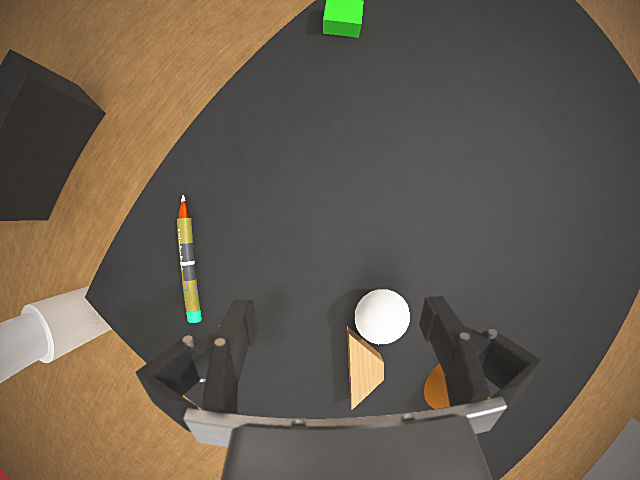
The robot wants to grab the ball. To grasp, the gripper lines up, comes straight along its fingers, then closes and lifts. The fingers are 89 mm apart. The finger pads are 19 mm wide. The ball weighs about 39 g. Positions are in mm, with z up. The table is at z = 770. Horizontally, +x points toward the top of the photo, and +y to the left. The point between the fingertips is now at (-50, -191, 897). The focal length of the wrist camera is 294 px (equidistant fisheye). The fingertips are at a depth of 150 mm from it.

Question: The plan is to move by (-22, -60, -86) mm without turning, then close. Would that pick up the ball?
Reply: No.
